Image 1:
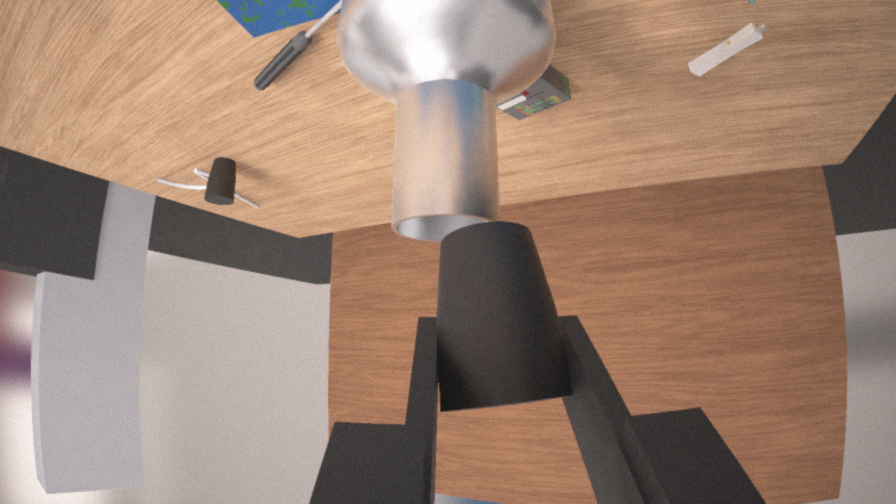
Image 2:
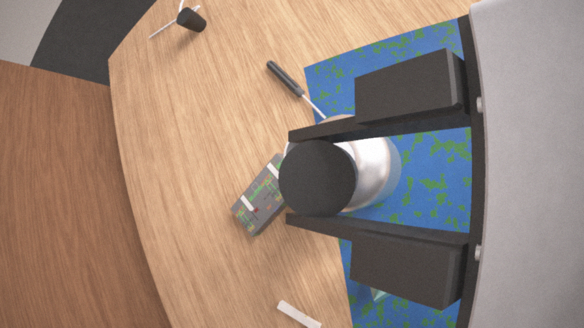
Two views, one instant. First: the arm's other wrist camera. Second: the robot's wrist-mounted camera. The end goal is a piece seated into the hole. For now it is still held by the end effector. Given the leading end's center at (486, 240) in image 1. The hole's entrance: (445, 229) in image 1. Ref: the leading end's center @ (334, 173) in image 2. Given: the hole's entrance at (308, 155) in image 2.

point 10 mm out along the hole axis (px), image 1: (445, 261)
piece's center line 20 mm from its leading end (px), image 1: (495, 314)
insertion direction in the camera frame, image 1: [0.00, -0.98, 0.21]
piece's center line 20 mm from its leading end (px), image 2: (326, 175)
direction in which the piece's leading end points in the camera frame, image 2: [0.31, -0.04, 0.95]
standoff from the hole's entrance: 8 mm
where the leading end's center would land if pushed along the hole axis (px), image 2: (338, 173)
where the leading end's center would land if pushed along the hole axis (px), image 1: (485, 211)
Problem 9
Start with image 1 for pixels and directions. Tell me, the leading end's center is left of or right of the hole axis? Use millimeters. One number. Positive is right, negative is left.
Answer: 11
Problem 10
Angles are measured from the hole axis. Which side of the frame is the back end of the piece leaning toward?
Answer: Right
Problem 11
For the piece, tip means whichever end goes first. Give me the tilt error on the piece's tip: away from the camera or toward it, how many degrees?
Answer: Away from the camera, 9°
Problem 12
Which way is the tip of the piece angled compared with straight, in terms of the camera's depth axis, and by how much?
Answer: Away from the camera, 9°
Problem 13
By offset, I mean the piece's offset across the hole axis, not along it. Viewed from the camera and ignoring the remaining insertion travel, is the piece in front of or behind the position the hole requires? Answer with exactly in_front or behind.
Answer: in_front
